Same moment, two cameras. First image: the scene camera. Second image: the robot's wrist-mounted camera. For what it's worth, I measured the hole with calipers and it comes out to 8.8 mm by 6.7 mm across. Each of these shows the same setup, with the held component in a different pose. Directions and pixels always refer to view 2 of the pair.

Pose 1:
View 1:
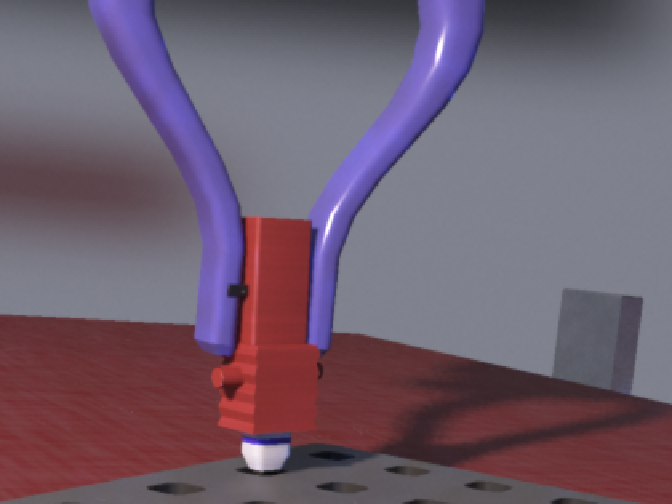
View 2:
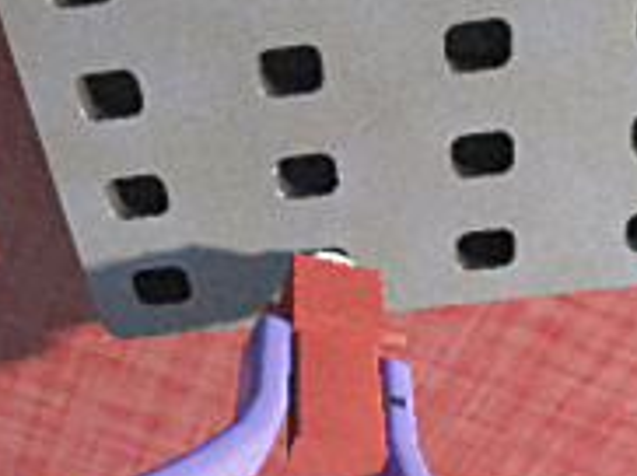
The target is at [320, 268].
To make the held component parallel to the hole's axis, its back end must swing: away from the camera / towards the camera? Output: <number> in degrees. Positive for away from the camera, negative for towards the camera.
-2
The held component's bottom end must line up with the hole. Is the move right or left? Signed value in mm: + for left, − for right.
1
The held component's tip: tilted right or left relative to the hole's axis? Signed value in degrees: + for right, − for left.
-2
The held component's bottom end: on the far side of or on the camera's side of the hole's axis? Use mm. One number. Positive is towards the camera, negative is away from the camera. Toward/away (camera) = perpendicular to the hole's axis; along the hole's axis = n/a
2
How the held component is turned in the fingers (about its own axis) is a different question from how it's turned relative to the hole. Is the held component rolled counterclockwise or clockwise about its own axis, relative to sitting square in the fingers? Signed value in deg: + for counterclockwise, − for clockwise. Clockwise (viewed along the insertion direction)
9

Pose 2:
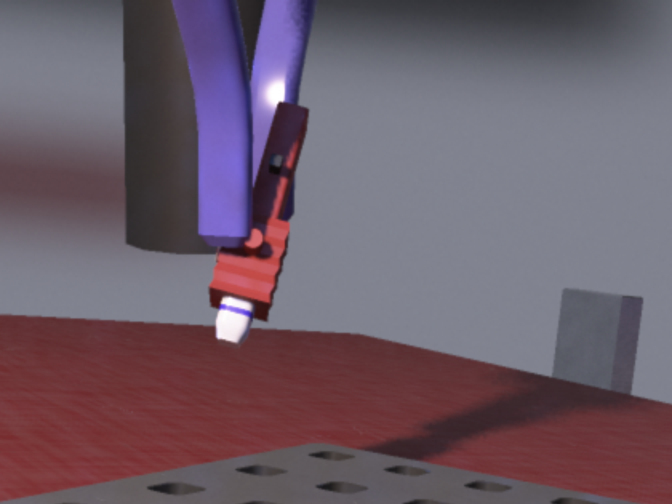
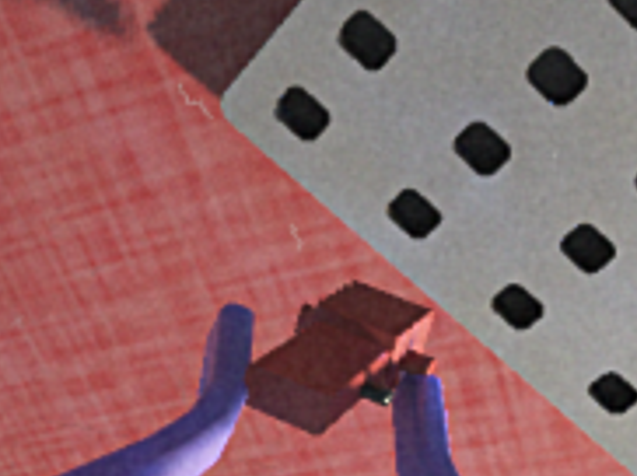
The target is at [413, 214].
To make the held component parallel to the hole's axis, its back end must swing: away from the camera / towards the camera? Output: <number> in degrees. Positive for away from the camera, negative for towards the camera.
12
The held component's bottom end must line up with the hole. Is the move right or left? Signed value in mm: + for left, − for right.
0
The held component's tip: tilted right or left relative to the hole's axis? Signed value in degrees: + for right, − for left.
17
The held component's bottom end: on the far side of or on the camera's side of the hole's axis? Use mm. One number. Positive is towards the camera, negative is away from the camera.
-8
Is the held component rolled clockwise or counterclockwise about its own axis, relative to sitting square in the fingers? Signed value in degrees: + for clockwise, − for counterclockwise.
-11

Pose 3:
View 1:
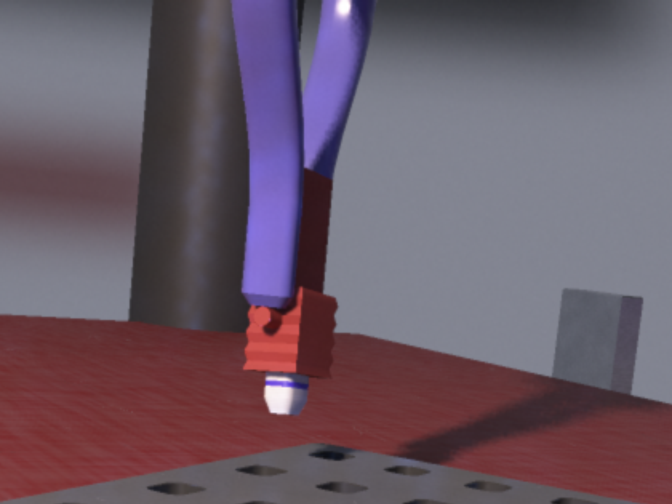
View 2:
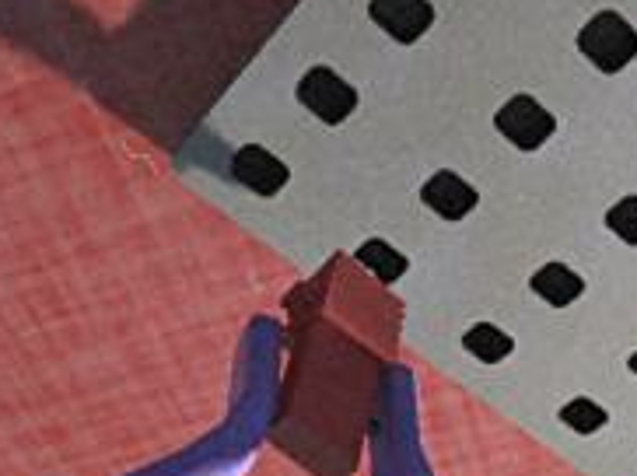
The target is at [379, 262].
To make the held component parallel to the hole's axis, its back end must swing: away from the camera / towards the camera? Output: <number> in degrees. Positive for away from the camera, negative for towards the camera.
2
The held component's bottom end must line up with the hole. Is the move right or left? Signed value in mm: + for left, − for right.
-4
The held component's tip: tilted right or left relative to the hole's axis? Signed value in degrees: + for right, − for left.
9
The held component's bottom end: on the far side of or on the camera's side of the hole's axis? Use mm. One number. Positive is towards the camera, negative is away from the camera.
4
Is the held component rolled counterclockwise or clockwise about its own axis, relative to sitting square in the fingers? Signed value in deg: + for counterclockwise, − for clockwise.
-16

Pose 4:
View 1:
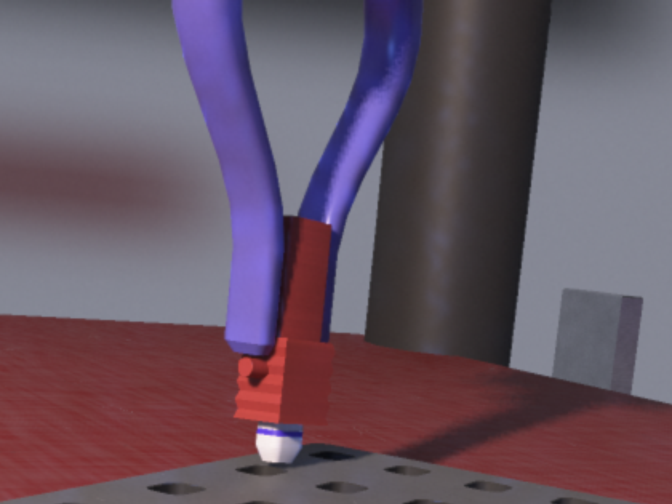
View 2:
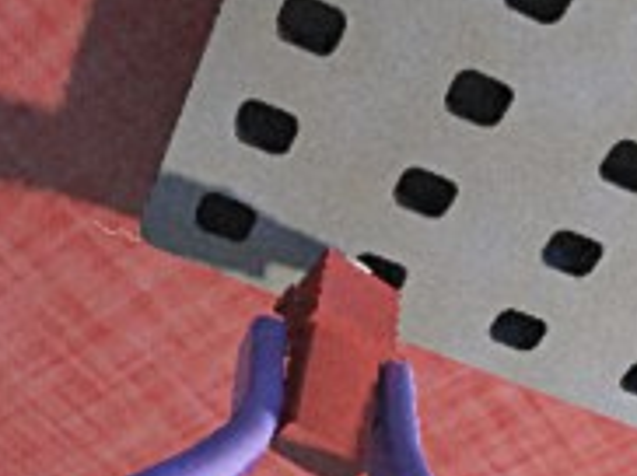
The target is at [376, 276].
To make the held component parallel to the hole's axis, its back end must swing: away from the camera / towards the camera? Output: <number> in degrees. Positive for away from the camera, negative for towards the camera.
0
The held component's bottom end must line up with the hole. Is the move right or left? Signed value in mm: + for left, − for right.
-4
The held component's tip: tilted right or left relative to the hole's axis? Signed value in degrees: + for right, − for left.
6
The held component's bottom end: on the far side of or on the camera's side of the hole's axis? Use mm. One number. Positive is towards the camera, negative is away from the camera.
2
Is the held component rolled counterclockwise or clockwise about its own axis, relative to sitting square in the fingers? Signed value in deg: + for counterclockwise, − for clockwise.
-10
